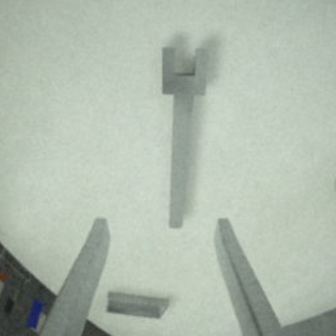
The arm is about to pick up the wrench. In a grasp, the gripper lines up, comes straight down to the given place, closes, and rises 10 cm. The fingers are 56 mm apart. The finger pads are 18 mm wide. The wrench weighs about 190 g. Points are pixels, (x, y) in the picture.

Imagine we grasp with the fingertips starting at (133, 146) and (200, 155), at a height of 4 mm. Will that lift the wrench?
Yes
